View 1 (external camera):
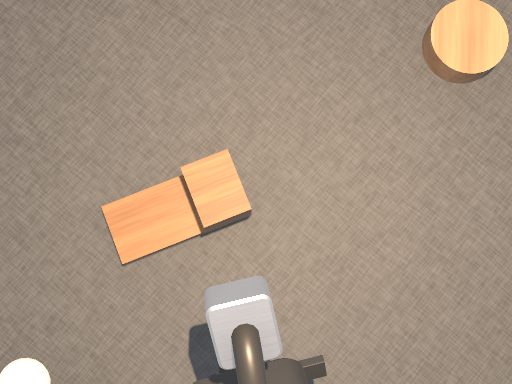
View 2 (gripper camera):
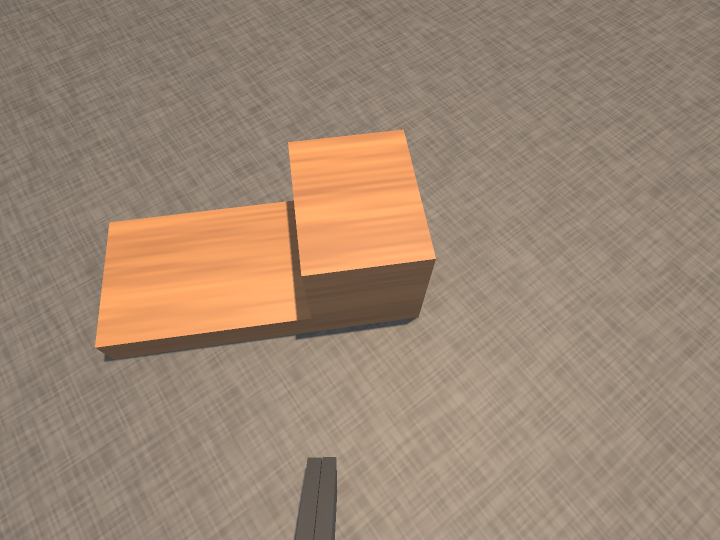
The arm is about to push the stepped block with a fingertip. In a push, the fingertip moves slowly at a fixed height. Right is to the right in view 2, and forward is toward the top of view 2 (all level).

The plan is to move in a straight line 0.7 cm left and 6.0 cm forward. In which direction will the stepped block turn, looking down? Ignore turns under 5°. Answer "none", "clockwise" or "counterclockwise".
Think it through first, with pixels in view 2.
The push goes from (322, 472) to (309, 278).
In view 2, it goes mostly up.
The center of mass is at (303, 249). Projected to the push's height, it's at (305, 258).
The push's line passes through the center of mass.
Pushing up, through the center of mass, slides it with almost no turn.
Answer: none

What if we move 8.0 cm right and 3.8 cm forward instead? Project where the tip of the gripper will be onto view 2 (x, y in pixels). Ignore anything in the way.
(581, 342)

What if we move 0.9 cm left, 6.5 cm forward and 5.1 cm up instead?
(282, 165)

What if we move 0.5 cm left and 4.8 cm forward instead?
(313, 312)

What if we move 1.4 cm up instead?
(319, 467)
